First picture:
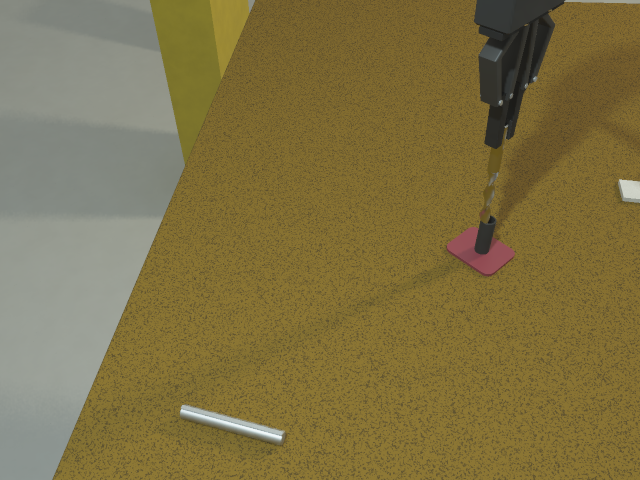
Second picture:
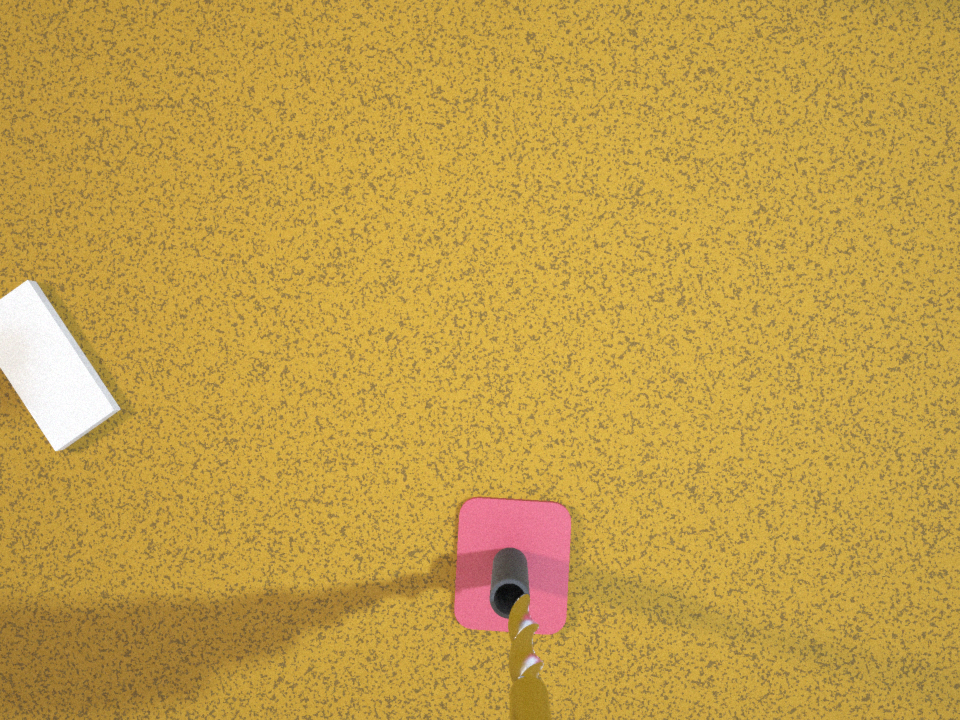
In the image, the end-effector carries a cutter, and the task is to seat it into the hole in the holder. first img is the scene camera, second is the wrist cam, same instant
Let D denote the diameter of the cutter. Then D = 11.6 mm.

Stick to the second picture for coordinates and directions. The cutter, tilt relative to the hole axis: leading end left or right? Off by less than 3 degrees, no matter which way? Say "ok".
ok
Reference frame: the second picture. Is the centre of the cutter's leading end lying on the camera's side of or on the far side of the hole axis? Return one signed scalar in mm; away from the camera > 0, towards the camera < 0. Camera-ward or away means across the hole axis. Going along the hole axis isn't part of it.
3.1
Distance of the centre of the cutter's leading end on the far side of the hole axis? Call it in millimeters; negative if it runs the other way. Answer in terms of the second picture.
3.1
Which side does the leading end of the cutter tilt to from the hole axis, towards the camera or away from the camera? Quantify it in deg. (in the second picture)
Towards, 1.2 degrees
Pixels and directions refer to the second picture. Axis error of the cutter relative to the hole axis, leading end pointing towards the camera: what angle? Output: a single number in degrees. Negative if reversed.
1.2
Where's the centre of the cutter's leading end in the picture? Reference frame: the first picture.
(483, 220)
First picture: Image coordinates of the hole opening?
(488, 219)
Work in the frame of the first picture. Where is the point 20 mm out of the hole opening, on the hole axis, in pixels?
(492, 205)
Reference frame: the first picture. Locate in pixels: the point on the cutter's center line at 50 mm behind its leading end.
(490, 182)
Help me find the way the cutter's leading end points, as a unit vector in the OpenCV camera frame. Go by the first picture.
[0.04, 0.72, 0.69]
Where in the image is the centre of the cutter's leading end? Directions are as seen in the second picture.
(522, 607)
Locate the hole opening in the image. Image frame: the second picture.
(509, 599)
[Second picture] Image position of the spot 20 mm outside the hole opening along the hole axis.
(509, 618)
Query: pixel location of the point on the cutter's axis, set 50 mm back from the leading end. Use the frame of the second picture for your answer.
(526, 668)
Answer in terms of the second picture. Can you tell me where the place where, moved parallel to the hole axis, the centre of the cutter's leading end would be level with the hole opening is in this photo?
(522, 606)
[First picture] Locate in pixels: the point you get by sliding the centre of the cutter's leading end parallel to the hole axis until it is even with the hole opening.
(483, 220)
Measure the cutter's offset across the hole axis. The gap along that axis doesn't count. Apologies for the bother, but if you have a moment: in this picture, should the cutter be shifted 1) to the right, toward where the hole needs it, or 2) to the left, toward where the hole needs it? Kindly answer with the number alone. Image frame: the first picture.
1
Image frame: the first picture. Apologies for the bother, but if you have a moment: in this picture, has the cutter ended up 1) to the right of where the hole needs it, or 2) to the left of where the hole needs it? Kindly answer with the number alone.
2
